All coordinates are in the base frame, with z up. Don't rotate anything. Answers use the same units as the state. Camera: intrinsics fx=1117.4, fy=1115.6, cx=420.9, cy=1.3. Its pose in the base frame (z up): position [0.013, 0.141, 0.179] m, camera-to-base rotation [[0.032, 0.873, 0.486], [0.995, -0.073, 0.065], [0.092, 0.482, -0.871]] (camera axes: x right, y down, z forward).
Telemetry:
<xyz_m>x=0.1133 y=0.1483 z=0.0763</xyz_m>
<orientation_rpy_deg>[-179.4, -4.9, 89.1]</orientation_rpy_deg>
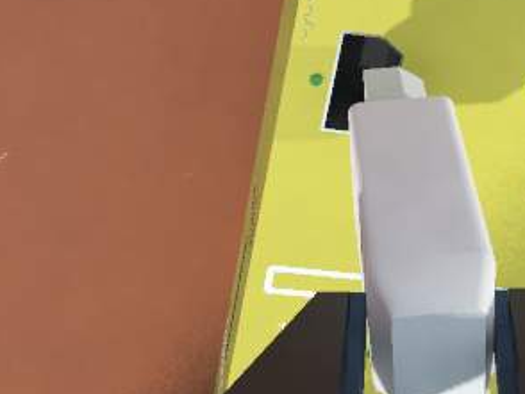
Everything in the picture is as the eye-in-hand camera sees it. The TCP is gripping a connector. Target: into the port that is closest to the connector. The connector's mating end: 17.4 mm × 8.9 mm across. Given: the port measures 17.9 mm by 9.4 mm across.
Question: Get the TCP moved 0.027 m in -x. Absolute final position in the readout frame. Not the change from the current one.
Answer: x=0.0863 y=0.1483 z=0.0763
